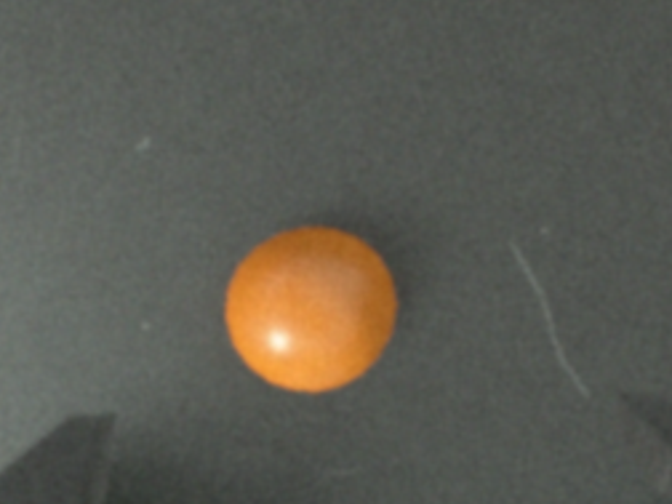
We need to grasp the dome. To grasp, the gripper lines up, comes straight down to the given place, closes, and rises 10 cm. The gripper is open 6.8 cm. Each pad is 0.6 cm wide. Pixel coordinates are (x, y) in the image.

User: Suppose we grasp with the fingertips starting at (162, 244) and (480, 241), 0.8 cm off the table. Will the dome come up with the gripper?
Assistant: No.
